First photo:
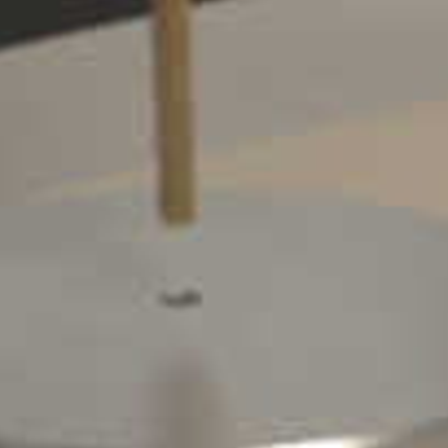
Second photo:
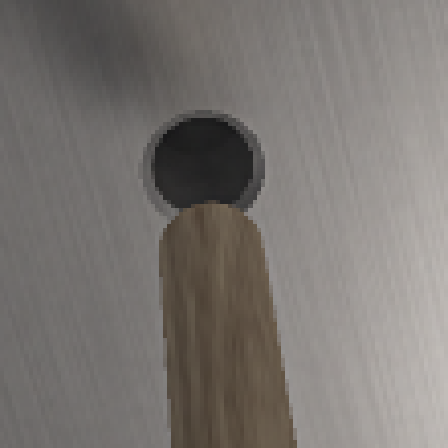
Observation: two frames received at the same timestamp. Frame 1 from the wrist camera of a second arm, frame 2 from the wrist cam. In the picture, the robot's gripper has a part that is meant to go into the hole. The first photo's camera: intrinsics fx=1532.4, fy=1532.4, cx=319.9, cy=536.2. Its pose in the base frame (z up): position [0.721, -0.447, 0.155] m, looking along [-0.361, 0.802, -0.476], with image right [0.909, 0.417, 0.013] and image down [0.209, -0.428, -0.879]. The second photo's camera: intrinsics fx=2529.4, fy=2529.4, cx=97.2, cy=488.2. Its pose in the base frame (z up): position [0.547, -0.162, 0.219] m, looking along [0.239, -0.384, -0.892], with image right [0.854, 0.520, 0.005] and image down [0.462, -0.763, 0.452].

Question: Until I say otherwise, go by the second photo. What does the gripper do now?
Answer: It's lined up and straight, so push it straight in.
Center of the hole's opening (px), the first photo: [180, 298]
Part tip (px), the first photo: [177, 220]
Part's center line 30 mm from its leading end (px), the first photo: [171, 51]
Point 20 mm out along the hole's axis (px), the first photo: [177, 193]
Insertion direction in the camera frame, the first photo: [-0.01, 0.88, 0.48]
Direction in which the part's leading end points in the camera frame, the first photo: [-0.01, 0.88, 0.48]
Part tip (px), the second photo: [211, 252]
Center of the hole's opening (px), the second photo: [202, 170]
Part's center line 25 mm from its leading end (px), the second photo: [231, 424]
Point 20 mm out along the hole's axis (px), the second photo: [216, 282]
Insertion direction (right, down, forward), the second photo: [-0.01, -0.45, 0.89]
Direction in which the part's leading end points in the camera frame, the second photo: [0.00, -0.45, 0.89]
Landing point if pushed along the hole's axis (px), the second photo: [201, 170]
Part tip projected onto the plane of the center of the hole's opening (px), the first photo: [180, 298]
